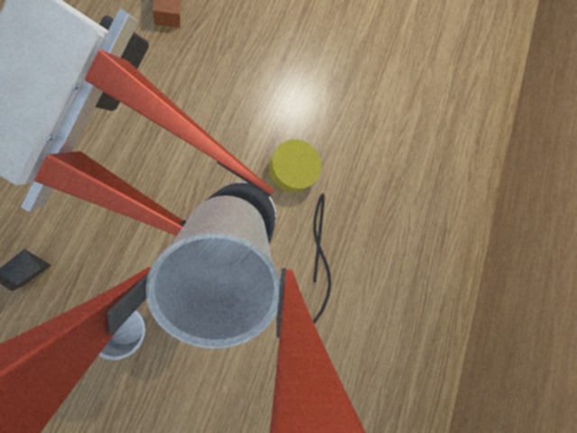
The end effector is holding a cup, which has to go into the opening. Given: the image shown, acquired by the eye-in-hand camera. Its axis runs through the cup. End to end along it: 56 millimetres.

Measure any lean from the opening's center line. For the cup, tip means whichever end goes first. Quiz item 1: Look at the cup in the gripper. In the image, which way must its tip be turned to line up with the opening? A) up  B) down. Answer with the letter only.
B

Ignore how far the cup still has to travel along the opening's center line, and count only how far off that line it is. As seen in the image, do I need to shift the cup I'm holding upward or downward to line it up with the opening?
downward

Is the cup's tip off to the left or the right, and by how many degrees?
The left, 6°
